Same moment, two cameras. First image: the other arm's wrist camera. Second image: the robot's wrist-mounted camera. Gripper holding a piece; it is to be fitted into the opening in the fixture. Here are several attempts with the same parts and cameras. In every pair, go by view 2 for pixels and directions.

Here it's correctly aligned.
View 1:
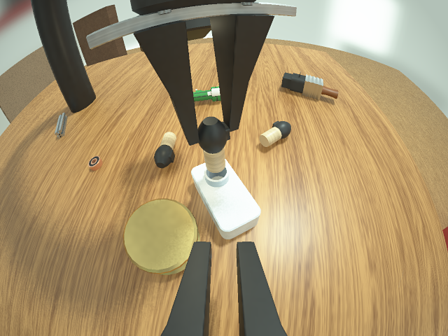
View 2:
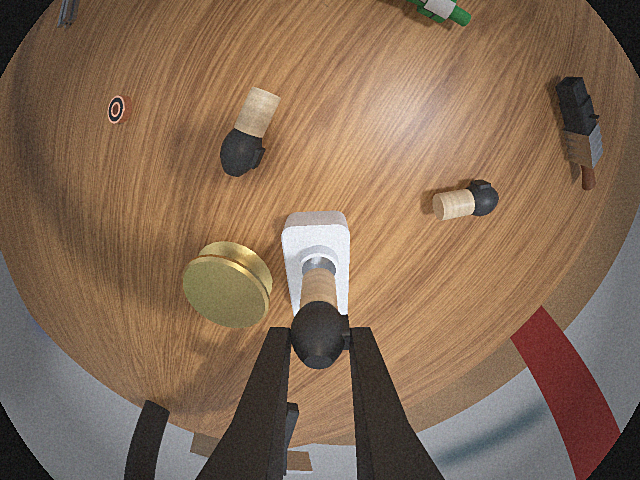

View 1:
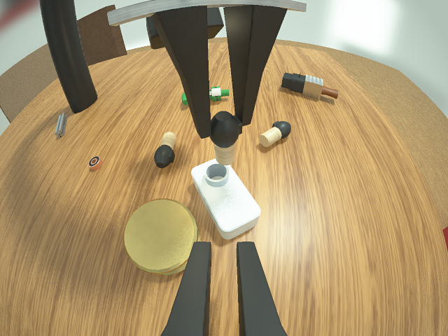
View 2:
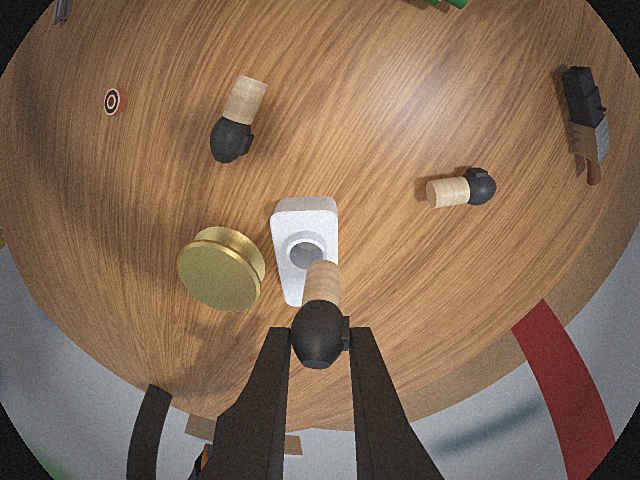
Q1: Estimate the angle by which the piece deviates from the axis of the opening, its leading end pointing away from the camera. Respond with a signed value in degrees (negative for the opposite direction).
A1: -6
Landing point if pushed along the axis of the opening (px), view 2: (324, 256)

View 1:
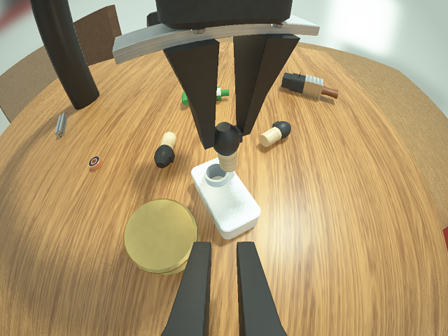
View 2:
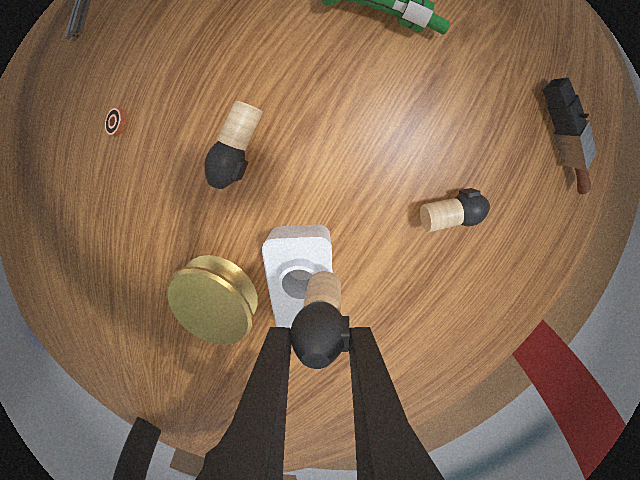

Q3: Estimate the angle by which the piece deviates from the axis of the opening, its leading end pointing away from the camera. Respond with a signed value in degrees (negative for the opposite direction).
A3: -3
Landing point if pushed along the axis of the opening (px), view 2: (324, 283)

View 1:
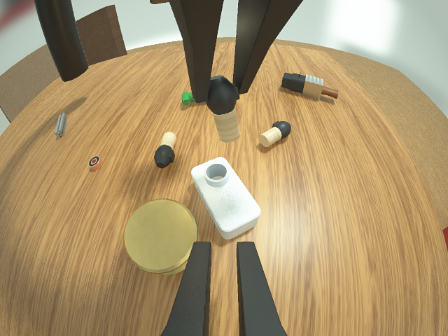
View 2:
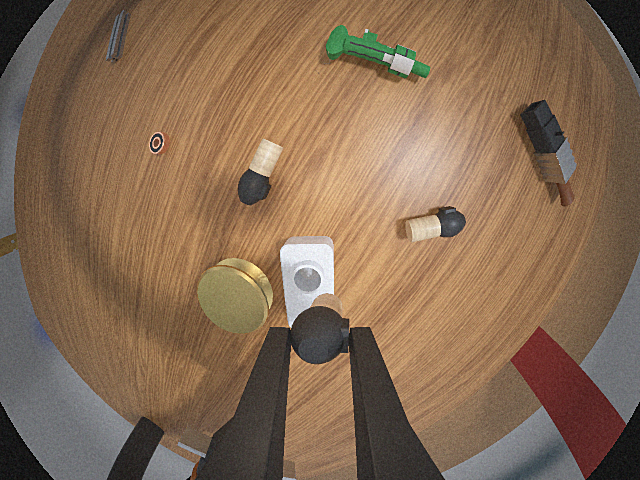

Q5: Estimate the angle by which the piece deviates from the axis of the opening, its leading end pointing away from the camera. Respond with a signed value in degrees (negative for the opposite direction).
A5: 14
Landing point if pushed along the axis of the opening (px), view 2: (329, 279)

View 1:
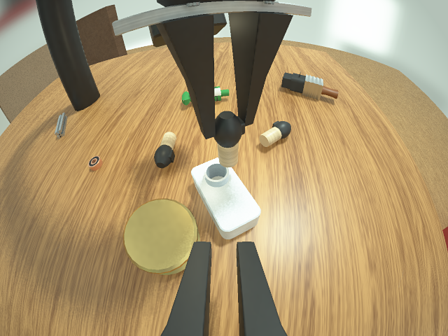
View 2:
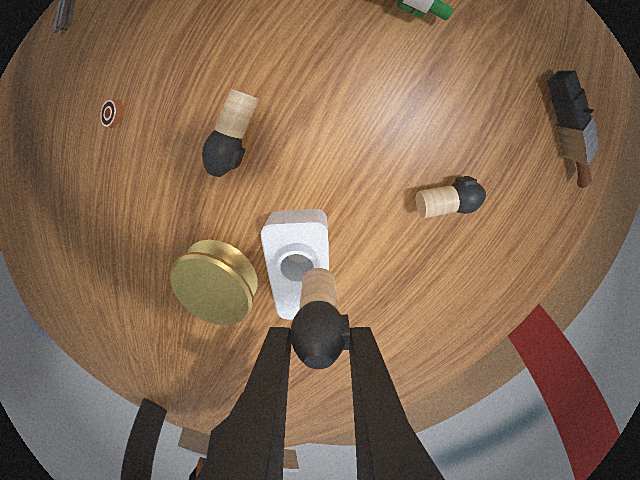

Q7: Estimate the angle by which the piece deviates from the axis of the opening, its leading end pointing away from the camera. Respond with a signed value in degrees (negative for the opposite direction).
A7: 0
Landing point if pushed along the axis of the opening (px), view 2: (318, 269)

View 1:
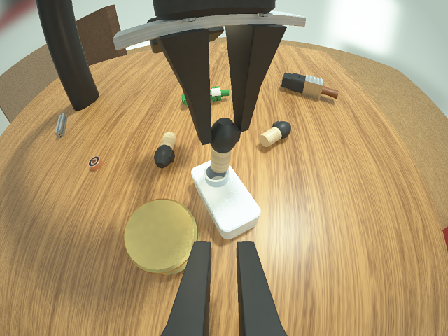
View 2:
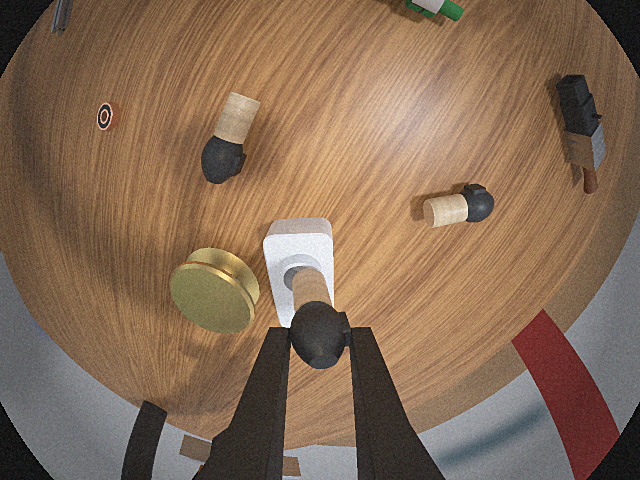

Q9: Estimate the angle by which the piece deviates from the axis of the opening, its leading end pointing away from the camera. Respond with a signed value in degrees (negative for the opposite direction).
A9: 1
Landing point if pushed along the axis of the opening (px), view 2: (308, 277)
